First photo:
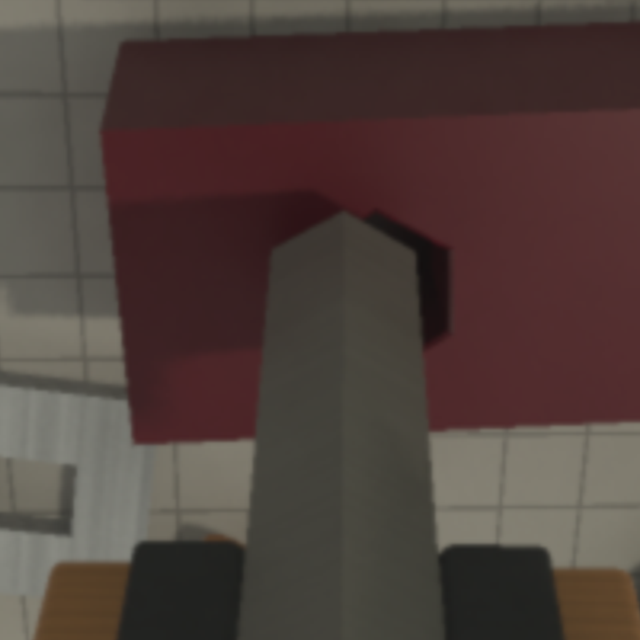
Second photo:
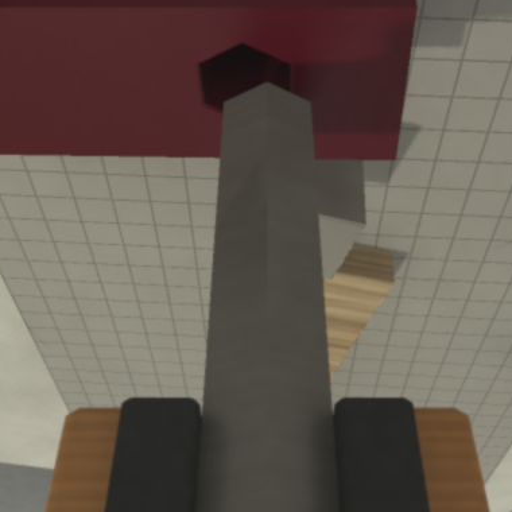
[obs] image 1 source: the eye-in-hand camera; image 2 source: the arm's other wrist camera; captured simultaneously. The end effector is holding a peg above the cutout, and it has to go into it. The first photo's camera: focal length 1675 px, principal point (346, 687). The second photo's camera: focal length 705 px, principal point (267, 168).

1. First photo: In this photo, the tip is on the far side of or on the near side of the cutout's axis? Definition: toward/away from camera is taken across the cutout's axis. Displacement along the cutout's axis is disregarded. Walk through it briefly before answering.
The first photo: tip at (342, 284), cutout at (377, 295)
The second photo: tip at (267, 116), cutout at (245, 85)
Let g be the gap along the axis, d the offset away from the first photo's camera, and s the offset to the right in the first photo
s ≈ -3.4 mm
In the first photo it looks -1.8 mm out along the axis: 0.36 g + 0.93 d + 0.02 s = -1.8
In the second photo it looks 4.8 mm out along the axis: 0.66 g - 0.72 d + 0.22 s = 4.8
Solving: g = 4.5 mm, d = -3.6 mm
So: Near side
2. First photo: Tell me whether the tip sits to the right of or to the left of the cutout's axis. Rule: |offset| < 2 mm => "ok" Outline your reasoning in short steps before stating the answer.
Tip at (342, 284), cutout at (377, 295)
Gap along the axis ≈ 4.4 mm
Pushed straight in, it lands at (340, 269)
Its miss has a component of 31.9 px left
Scale that way ≈ 9.51 px/mm
Offset = 31.9 / 9.51 = 3.4 mm
So: Left
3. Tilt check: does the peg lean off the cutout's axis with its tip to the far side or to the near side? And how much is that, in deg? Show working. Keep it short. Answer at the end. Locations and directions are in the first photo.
If it were straight, the peg would be seen about 21° from end-on
It's seen about 24° from end-on
Its tail end leans 24 - 21 = 3° to the far side, so its tip points to the near side
So: Near side, 3°
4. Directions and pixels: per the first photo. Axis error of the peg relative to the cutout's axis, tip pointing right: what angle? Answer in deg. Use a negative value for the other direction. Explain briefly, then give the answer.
Tip at (342, 284)
50 mm back along its center line: (341, 552)
If it were straight, that would be at (377, 516)
The difference has a component of 42.6 px left
At about 12.74 px/mm, that's 42.6 / 12.74 = 3.3 mm
Its tail end leans asin(3.3 / 50) = 4° that way, so its tip points right
So: 4
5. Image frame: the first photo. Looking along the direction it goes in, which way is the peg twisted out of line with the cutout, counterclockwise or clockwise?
It's twisted 2° clockwise out of line.
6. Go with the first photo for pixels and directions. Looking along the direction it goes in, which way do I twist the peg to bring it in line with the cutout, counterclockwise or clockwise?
Twist it 2° counterclockwise.
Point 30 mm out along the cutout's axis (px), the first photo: (401, 416)
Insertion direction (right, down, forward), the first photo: [-0.06, -0.56, 0.83]
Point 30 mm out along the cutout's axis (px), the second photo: (229, 224)
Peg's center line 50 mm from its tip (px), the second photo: (267, 384)
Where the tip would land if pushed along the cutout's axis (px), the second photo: (268, 99)
